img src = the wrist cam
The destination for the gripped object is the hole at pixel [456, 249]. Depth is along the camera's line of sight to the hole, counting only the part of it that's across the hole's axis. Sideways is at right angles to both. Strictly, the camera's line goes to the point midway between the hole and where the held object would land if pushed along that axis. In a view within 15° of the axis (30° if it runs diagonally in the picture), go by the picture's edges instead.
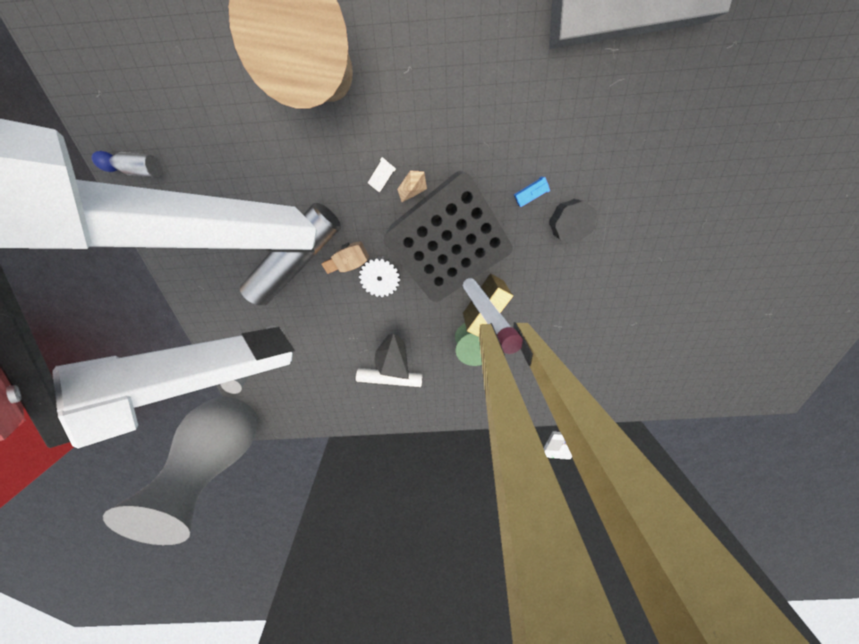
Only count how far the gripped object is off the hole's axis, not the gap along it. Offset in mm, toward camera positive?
-6.2 mm
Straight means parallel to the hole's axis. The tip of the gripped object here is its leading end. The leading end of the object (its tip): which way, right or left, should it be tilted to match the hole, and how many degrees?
Right, 8°
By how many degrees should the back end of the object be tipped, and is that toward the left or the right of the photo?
8°, toward the left.
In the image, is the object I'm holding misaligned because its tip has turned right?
No
